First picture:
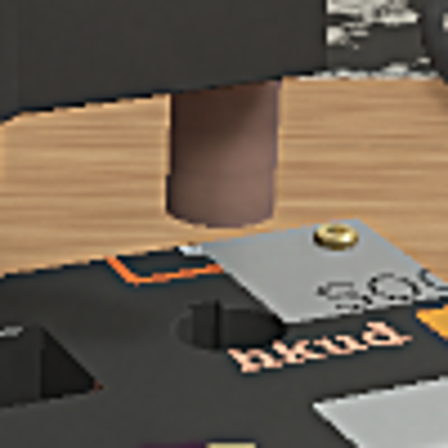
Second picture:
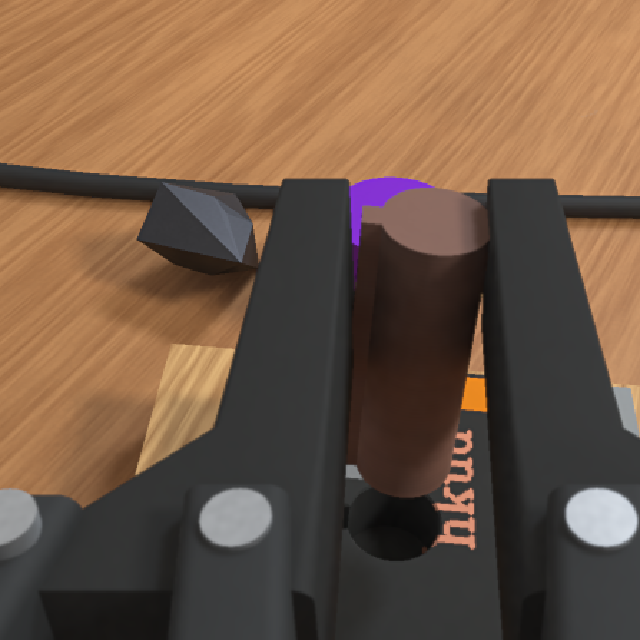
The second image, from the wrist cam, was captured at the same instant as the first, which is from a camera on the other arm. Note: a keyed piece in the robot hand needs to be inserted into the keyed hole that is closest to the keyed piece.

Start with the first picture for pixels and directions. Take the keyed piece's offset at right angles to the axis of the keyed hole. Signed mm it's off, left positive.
1 mm
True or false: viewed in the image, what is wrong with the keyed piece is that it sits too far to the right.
False
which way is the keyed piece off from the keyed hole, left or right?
left
